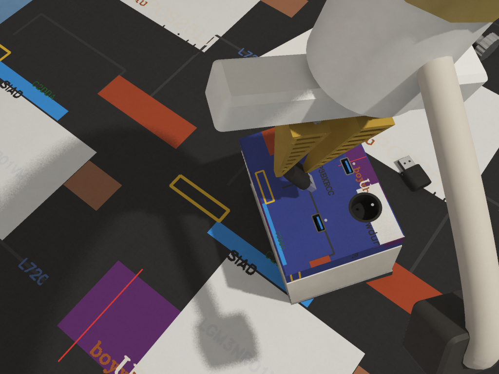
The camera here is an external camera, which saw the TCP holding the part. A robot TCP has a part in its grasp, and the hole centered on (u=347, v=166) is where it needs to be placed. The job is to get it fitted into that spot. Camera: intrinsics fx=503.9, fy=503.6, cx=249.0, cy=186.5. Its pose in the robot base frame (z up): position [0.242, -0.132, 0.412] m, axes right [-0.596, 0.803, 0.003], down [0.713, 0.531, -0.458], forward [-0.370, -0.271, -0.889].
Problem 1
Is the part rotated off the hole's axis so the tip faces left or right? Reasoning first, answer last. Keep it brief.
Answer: Tip at (311, 183)
20 mm back along its center line: (296, 173)
If it were straight, that would be at (310, 170)
The difference has a component of 14.0 px left
At about 1.54 px/mm, that's 14.0 / 1.54 = 9.1 mm
Its tail end leans asin(9.1 / 20) = 27° that way, so its tip points right
=> Right
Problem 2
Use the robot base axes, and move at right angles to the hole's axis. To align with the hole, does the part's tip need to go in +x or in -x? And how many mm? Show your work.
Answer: Move right ≈ 24.4 mm, along [-0.51, 0.85, 0.13]
Move away from the camera ≈ 22.6 mm, along [-0.85, -0.52, 0.05]
x: 24.4 × -0.51 + 22.6 × -0.85 = -31.7 mm
=> -x, 31.7 mm
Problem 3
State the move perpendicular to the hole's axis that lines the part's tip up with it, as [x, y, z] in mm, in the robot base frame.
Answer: [-31.8, 8.8, 4.4]
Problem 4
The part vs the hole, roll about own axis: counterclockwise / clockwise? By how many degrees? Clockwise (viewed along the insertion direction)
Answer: Clockwise, 1°
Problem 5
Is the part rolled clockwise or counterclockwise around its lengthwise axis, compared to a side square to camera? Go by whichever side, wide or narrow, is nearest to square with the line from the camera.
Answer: Clockwise
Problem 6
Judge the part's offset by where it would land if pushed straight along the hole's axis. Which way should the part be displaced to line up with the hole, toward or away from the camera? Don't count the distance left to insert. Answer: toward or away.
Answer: away
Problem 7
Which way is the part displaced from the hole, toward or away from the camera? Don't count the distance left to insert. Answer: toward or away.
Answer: toward
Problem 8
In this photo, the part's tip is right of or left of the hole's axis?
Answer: Left
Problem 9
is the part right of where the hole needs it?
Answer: no
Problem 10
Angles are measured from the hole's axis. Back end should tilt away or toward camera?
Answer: away
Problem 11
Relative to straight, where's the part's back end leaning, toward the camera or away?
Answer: It's leaning toward the camera.
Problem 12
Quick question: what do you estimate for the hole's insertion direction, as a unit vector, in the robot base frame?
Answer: [-0.11, 0.09, -0.99]
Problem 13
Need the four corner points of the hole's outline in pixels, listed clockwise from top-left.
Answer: (340, 160), (347, 158), (353, 172), (346, 174)
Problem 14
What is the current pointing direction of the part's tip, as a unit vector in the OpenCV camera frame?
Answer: [0.57, 0.34, 0.75]
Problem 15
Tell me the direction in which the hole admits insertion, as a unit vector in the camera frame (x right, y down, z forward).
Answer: [0.13, 0.42, 0.90]
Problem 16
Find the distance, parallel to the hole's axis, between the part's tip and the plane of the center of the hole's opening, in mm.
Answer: 16.6 mm
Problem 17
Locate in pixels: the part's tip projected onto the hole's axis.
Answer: (347, 155)
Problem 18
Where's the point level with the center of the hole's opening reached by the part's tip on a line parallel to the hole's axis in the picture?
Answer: (312, 193)
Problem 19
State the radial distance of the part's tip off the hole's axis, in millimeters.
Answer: 33.2 mm
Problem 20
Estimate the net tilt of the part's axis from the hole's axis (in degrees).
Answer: 27°
